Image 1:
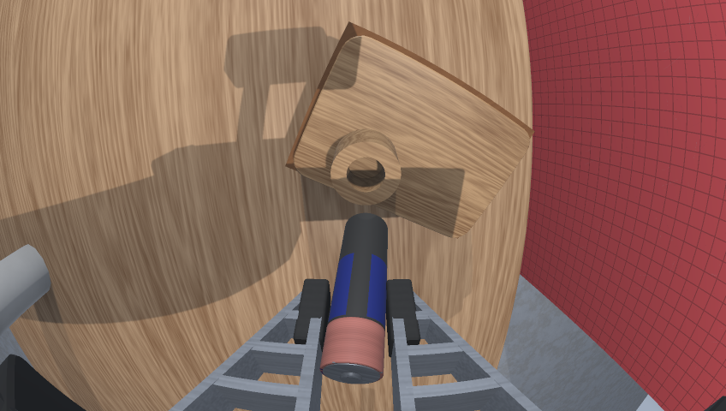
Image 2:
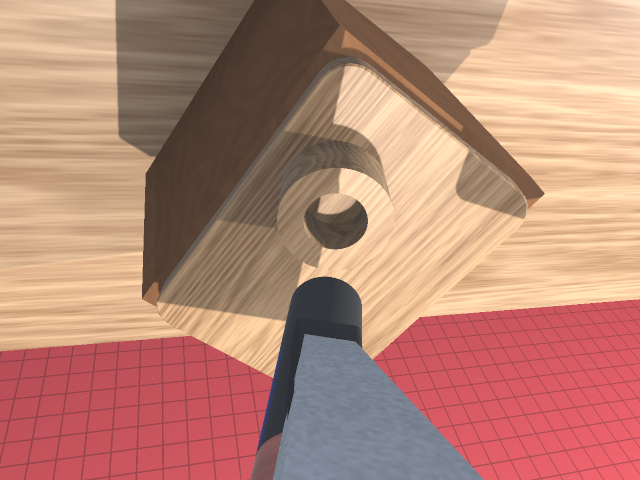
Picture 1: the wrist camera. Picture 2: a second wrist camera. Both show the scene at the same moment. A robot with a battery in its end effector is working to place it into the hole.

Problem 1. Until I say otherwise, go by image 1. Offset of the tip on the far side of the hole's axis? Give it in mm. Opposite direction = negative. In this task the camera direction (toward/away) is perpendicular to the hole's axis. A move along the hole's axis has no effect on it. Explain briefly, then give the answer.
Image 1: tip at (366, 229), hole at (365, 175)
Image 2: tip at (326, 306), hole at (335, 222)
Let g be the gap along the axis, d the offset away from image 1's camera, and s the offset to the right in image 1
s ≈ -0.1 mm
In image 1 it looks 17.8 mm out along the axis: 0.43 g + 0.9 d = 17.8
In image 2 it looks 16.7 mm out along the axis: 0.5 g - 0.2 d + 0.84 s = 16.7
Solving: g = 34.8 mm, d = 3.1 mm
So: +3.1
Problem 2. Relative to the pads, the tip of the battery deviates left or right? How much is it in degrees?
right, 4 degrees
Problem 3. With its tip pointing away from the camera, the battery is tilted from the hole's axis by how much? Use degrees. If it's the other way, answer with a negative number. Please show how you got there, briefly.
Tip at (366, 229)
50 mm back along its center line: (351, 375)
If it were straight, that would be at (368, 367)
The difference has a component of 8.6 px away from the camera
At about 1.95 px/mm, that's 8.6 / 1.95 = 4.4 mm
Its tail end leans asin(4.4 / 50) = 5° that way, so its tip points toward the camera
So: -5
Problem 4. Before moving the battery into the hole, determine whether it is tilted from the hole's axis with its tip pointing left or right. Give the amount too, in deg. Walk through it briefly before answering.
Tip at (366, 229)
50 mm back along its center line: (351, 375)
If it were straight, that would be at (368, 367)
The difference has a component of 17.9 px left
At about 4.63 px/mm, that's 17.9 / 4.63 = 3.9 mm
Its tail end leans asin(3.9 / 50) = 4° that way, so its tip points right
So: right, 4 degrees
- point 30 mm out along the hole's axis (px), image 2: (339, 293)
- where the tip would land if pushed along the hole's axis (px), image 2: (324, 220)
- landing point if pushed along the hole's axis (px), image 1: (365, 181)
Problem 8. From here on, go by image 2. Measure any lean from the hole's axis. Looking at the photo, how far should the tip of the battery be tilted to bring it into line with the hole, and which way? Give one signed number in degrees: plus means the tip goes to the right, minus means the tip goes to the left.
-4°
